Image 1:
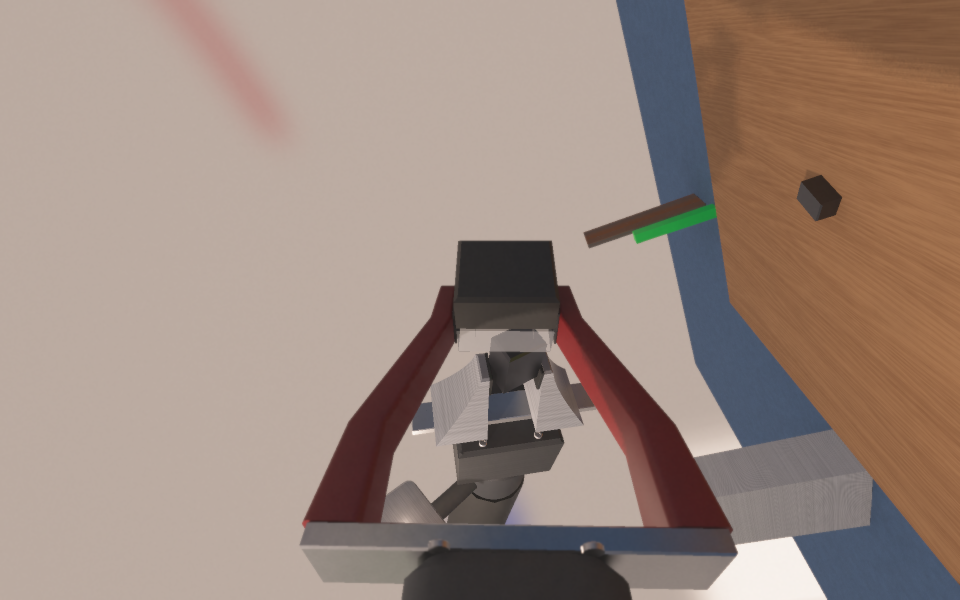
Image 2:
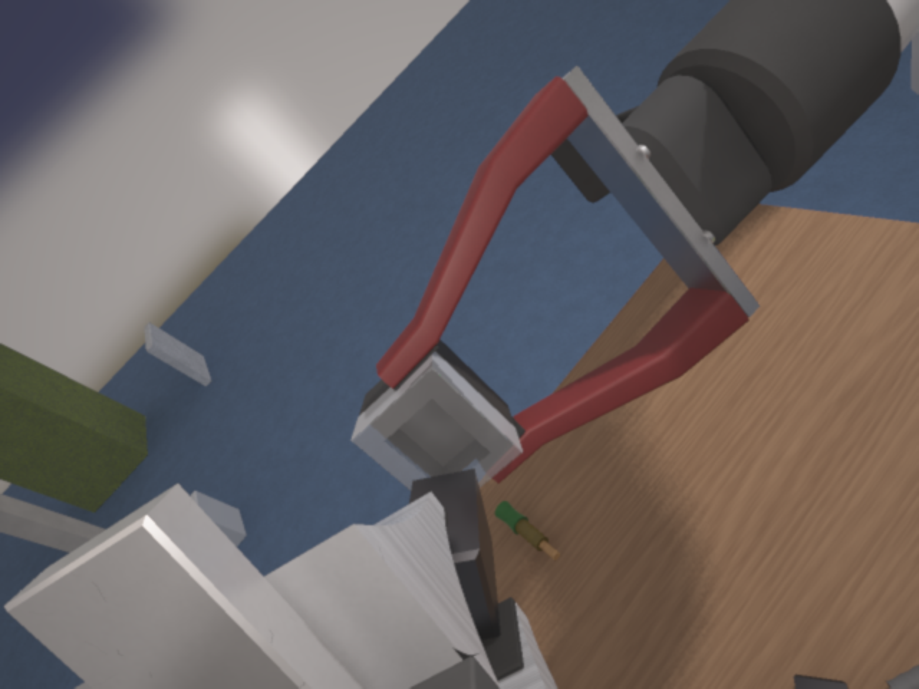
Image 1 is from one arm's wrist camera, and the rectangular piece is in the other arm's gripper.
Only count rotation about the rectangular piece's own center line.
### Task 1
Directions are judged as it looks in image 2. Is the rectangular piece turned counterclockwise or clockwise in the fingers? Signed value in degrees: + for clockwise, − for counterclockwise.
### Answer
20.8
